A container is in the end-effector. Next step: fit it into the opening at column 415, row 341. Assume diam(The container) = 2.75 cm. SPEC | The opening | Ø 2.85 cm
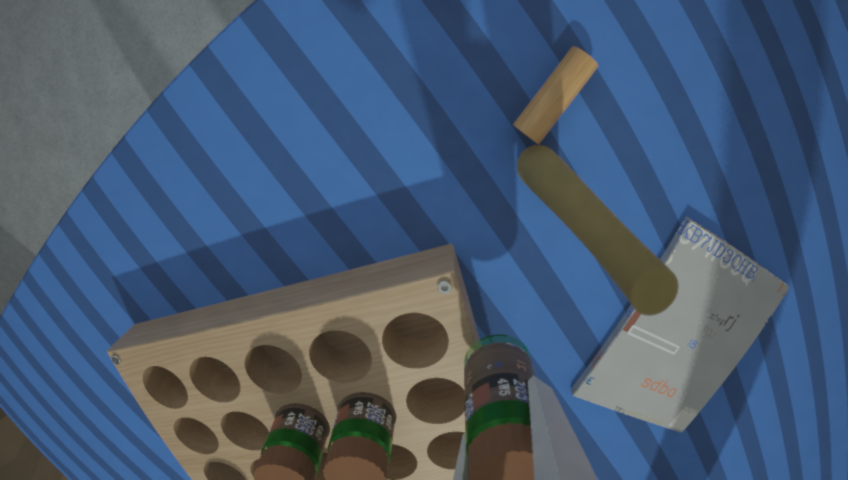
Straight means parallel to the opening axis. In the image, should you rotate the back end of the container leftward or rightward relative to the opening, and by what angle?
Rightward, 1.6°

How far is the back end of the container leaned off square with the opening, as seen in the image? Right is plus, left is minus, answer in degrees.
-1.6°

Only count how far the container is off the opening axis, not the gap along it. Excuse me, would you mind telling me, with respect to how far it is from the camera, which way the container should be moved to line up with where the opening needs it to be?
Nearer the camera

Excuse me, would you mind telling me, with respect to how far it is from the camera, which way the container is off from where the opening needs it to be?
Too far from the camera

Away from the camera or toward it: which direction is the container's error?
Away from the camera.

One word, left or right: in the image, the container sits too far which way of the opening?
right

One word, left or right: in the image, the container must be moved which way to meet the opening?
left
